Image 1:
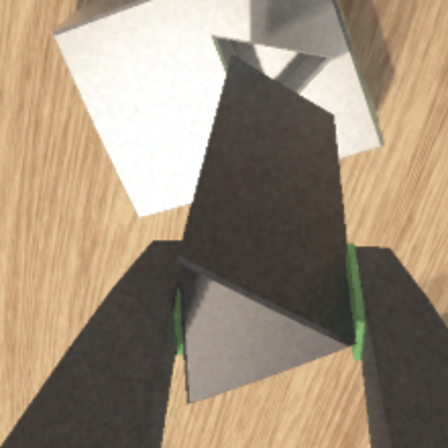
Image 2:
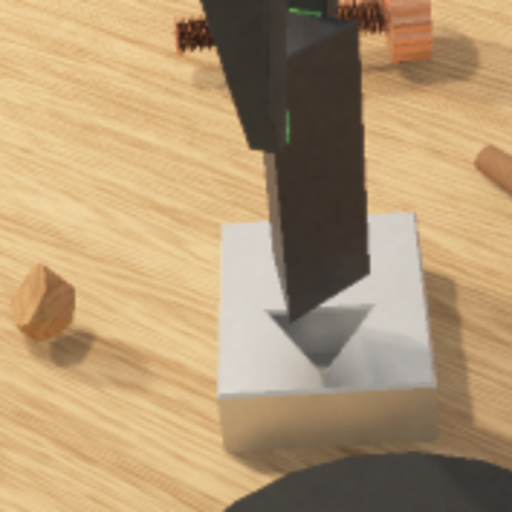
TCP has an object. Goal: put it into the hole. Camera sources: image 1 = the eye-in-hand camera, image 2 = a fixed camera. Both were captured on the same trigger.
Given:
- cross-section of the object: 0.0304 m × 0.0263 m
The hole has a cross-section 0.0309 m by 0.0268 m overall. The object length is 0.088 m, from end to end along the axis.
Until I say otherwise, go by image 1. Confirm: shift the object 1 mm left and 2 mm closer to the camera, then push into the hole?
No. Turn the object 21° counterclockwise, as seen from its rear end. Then make that move, and slide it straight in.
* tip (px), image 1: x=265, y=111
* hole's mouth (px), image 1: x=265, y=78
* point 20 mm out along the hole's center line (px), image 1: x=262, y=107
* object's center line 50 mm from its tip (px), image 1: x=253, y=213
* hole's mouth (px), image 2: x=321, y=329
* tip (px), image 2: x=311, y=285
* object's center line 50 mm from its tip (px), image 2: x=300, y=148
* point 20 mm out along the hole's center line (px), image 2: x=317, y=279
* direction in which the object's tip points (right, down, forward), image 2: [0.10, 0.74, 0.66]
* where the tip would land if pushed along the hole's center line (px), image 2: x=314, y=330
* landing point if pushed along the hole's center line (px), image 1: x=268, y=85
